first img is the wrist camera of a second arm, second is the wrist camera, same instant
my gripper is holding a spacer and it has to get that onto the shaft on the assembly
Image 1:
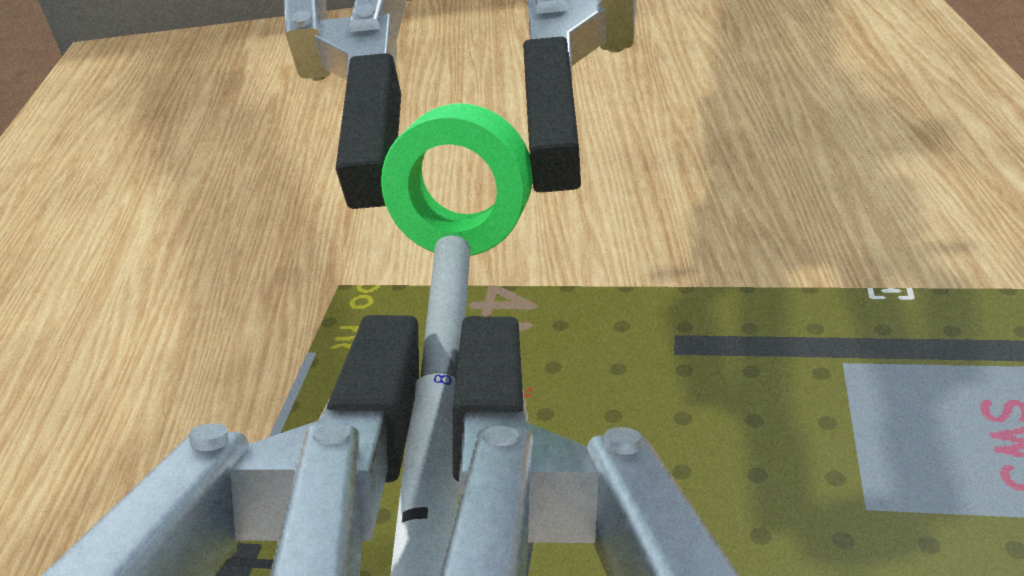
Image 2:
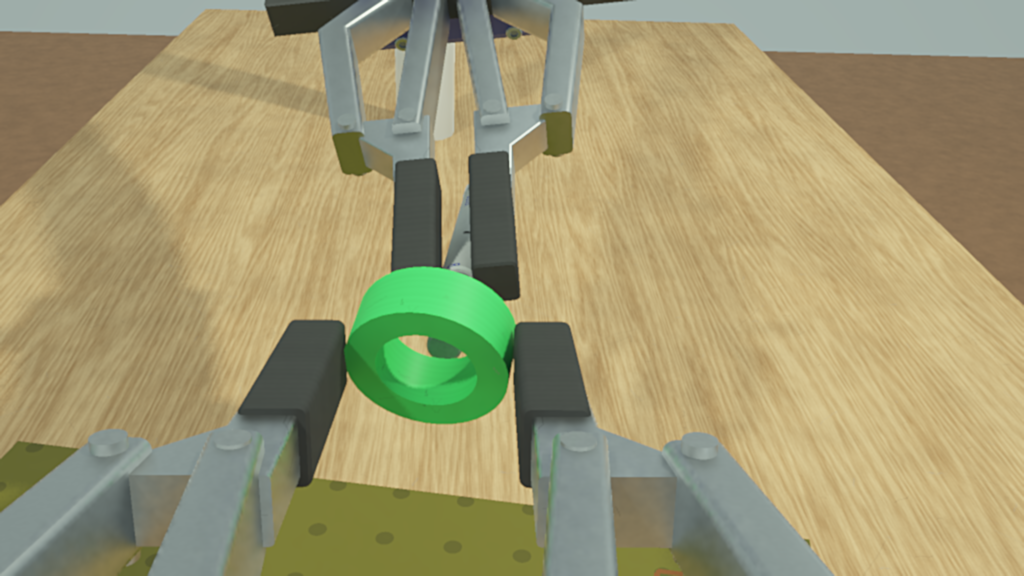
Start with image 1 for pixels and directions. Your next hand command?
Tilt the spacer's tail end 11° left and 22° closer to the camera, pivoting on its leading end. Shift the spacer 7.5 mm farther from the camera. Then guide it straight on.
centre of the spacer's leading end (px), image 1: (451, 189)
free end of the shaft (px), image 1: (453, 246)
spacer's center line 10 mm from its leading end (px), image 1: (462, 174)
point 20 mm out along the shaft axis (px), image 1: (459, 179)
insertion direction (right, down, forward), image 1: [-0.03, 0.73, -0.68]
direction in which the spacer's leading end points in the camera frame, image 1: [-0.17, 0.39, -0.90]
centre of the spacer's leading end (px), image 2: (438, 325)
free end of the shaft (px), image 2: (444, 346)
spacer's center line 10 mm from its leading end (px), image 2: (427, 366)
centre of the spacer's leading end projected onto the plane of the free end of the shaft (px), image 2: (442, 309)
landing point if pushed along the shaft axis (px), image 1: (449, 217)
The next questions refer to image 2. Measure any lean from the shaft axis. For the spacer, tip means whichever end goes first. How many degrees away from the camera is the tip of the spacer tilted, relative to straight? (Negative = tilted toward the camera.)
-25°
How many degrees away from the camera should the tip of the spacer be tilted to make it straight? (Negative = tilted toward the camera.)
25°
